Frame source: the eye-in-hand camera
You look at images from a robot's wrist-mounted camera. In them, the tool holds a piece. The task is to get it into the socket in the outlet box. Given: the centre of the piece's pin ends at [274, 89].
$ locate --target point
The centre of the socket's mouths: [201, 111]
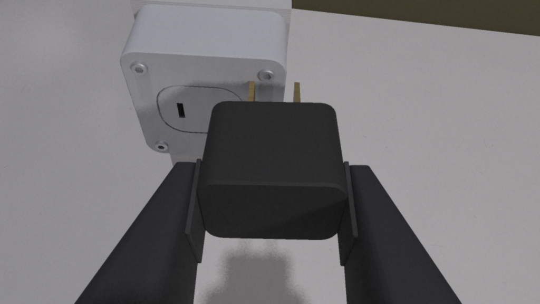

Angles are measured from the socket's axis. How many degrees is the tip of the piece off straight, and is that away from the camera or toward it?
6°, away from the camera
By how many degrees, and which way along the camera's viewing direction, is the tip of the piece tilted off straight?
6° away from the camera
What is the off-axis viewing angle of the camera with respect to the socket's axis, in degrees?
48
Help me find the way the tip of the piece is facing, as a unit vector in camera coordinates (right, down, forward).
[0.02, -0.73, 0.69]
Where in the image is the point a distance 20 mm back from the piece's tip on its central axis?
[273, 138]
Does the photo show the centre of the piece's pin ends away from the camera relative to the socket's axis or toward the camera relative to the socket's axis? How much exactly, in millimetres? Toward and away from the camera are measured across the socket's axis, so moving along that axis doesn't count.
13.3 mm toward
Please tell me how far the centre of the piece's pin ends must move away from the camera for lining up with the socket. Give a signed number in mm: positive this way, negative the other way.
13.3
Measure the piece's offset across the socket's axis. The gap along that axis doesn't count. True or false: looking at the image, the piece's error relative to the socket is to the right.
True
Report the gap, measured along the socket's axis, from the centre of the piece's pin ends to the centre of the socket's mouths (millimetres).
0.5
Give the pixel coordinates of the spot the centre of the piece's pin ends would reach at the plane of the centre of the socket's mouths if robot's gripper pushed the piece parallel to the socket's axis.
[274, 88]
